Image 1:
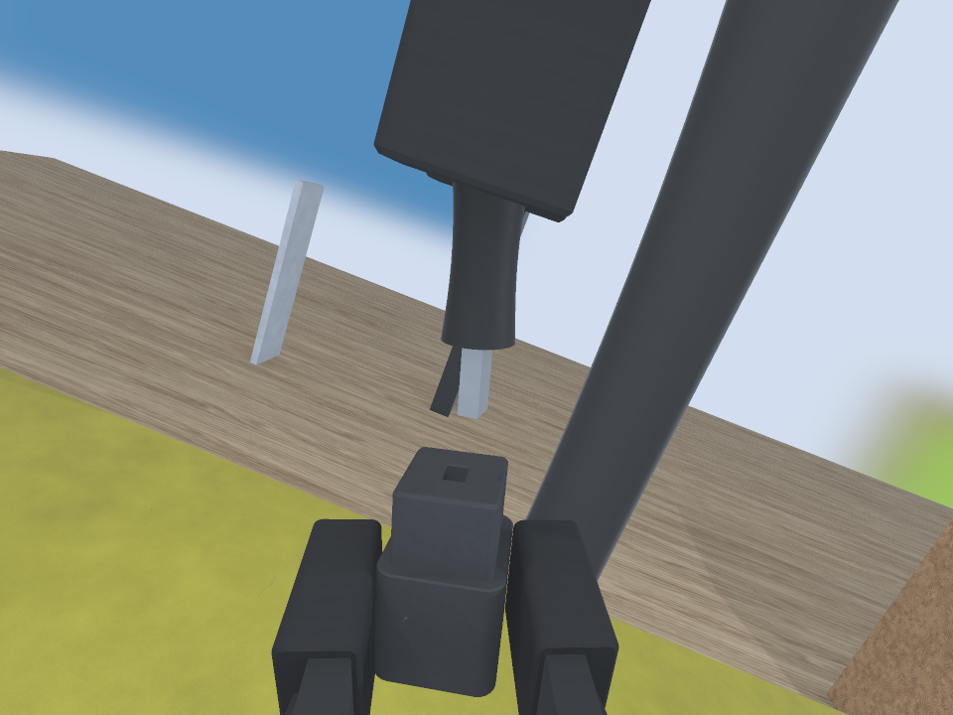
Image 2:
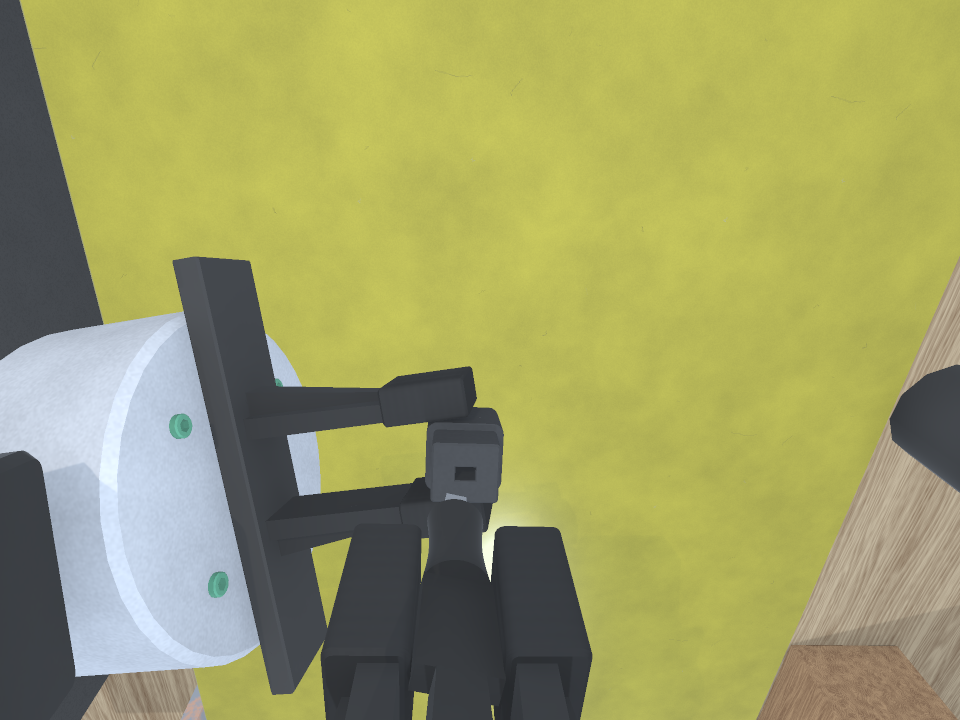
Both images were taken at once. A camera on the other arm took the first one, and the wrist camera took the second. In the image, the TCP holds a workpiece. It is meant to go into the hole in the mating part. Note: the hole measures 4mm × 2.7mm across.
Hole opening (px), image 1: [455, 472]
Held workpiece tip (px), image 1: [472, 412]
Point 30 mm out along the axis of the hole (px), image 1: [473, 219]
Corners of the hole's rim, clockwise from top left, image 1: [447, 464], [468, 467], [463, 481], [441, 478]
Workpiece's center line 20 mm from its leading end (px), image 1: [486, 232]
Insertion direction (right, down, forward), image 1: [-0.08, 0.97, 0.24]
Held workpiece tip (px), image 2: [455, 501]
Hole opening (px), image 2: [465, 474]
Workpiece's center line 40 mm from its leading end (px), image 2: [457, 661]
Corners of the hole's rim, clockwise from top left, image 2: [455, 467], [475, 467], [475, 480], [454, 480]
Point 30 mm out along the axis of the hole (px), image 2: [470, 553]
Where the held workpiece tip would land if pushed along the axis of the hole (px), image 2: [454, 482]
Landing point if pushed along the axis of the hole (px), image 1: [467, 482]
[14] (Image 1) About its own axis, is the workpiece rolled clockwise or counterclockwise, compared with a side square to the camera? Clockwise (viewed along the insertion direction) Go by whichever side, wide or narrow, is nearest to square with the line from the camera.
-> Clockwise
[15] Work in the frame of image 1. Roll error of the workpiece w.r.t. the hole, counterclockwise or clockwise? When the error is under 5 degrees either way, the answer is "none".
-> Clockwise
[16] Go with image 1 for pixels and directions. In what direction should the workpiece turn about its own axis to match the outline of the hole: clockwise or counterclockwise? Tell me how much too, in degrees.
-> Counterclockwise, 11 degrees
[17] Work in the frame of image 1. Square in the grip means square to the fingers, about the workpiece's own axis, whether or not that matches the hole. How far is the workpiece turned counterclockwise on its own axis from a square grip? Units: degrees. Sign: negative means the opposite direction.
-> -11
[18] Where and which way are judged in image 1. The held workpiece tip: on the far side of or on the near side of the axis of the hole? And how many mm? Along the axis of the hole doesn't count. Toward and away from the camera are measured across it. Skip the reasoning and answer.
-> Near side, 2 mm
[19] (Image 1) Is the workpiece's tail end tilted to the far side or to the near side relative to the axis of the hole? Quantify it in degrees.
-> 0 degrees
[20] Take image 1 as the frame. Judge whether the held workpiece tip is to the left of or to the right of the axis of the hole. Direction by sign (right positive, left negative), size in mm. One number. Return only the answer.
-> 1
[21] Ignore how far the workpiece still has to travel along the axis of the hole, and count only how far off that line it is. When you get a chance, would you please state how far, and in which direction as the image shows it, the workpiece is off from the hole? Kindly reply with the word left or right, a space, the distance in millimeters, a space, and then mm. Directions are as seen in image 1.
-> right 1 mm
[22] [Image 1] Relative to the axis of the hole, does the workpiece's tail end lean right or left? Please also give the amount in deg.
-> 0 degrees
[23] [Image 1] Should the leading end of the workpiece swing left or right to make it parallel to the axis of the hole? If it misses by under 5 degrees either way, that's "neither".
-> neither
